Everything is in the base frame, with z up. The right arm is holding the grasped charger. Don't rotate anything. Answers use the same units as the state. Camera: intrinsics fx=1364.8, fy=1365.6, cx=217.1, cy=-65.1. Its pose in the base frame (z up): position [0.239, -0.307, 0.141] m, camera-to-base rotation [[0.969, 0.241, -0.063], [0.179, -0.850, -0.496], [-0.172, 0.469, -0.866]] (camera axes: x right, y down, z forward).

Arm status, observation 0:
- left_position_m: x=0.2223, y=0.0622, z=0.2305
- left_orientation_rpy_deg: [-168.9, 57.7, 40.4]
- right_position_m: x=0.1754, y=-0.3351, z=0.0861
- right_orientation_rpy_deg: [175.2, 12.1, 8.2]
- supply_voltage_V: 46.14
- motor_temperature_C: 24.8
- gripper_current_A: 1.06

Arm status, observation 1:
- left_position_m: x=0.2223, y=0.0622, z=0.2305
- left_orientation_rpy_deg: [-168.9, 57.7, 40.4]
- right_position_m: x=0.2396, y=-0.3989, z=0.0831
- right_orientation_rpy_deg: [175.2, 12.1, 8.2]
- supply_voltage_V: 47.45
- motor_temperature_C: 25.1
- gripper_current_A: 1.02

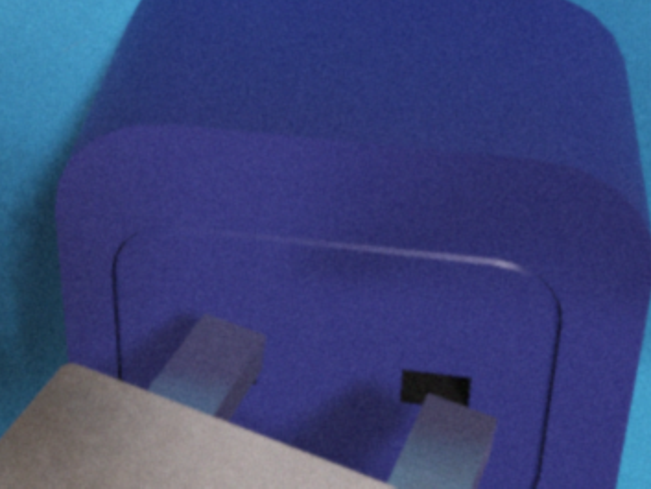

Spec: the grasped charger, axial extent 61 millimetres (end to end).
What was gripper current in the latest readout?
1.02 A
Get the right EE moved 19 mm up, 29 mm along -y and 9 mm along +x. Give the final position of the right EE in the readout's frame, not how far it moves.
x=0.2486, y=-0.4279, z=0.1021
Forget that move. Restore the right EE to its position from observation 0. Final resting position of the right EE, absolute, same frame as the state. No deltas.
x=0.1754, y=-0.3351, z=0.0861
